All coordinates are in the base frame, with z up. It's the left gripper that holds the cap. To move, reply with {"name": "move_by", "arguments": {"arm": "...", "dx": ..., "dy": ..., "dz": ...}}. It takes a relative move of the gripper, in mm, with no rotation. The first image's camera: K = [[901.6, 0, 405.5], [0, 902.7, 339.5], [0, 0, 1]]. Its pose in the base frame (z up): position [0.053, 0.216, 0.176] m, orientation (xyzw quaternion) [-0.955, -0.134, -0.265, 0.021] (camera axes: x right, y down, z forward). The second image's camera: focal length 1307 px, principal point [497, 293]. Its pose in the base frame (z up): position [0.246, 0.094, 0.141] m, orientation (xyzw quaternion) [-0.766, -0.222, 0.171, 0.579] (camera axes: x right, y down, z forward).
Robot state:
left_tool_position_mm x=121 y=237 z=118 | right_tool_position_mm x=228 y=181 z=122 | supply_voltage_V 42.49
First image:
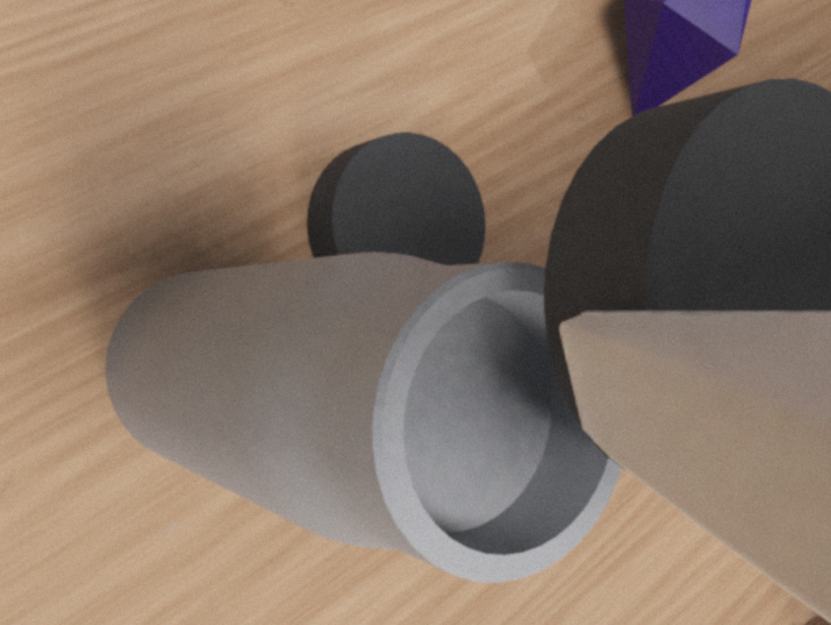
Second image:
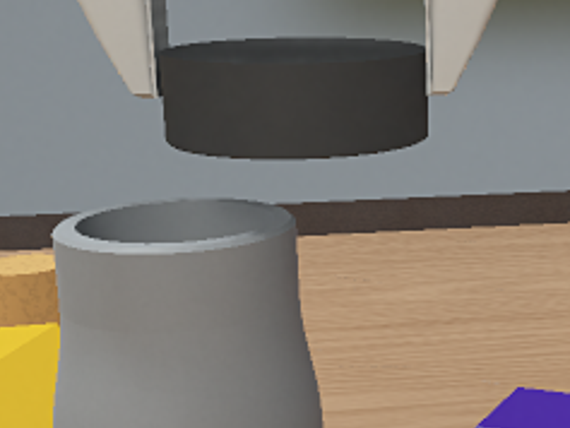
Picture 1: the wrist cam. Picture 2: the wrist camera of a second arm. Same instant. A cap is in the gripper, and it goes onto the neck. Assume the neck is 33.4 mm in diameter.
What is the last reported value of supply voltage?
42.49 V
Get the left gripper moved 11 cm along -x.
{"name": "move_by", "arguments": {"arm": "left", "dx": -110, "dy": 0, "dz": 0}}
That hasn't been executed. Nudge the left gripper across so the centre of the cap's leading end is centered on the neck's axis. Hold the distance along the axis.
{"name": "move_by", "arguments": {"arm": "left", "dx": -9, "dy": -16, "dz": 0}}
